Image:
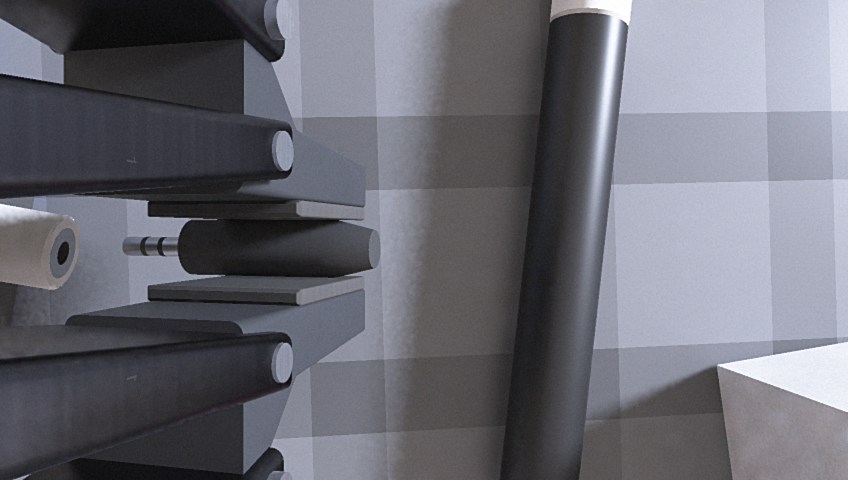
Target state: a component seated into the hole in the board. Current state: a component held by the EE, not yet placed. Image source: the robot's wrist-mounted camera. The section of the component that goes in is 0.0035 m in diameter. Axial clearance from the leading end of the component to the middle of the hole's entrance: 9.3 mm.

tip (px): (126, 246)
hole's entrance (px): (63, 253)
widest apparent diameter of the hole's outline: 24 px
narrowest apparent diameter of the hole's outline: 11 px
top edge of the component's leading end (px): (127, 239)
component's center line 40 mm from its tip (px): (330, 248)
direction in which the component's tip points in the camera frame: [-0.97, -0.01, 0.23]
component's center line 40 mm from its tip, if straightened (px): (342, 283)
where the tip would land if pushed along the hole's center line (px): (74, 237)
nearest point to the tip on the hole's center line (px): (116, 262)

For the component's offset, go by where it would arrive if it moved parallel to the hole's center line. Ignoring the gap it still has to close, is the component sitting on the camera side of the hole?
No

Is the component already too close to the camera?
No

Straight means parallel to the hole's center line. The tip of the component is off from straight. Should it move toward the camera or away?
toward

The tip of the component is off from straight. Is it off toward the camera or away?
away

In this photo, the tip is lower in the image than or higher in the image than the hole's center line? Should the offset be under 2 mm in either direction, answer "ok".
higher

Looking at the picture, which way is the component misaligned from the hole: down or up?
Up

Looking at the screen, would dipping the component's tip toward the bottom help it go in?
No

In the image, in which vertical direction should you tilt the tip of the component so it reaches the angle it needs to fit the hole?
Up
